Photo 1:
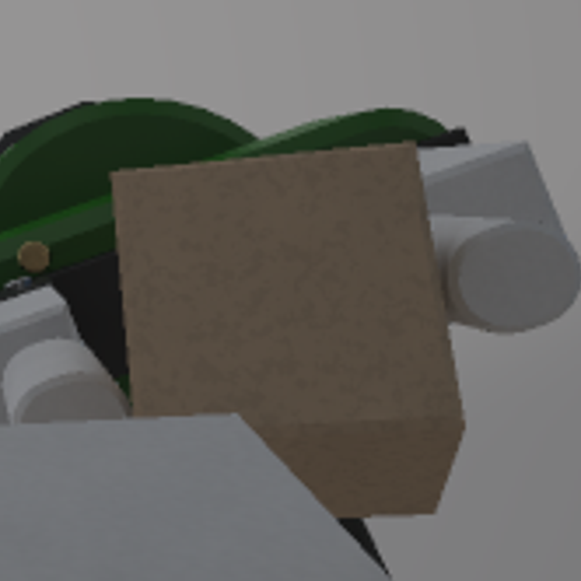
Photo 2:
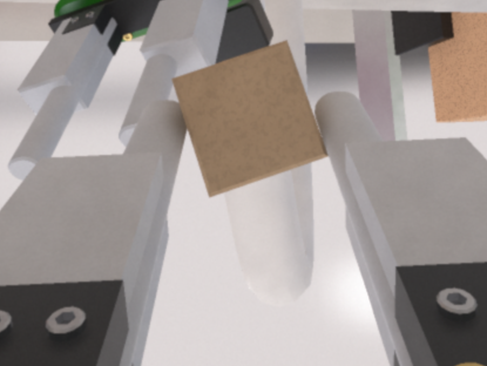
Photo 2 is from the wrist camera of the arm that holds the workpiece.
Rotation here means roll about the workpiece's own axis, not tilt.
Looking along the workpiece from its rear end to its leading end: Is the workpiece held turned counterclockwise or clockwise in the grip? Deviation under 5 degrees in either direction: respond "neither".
Counterclockwise
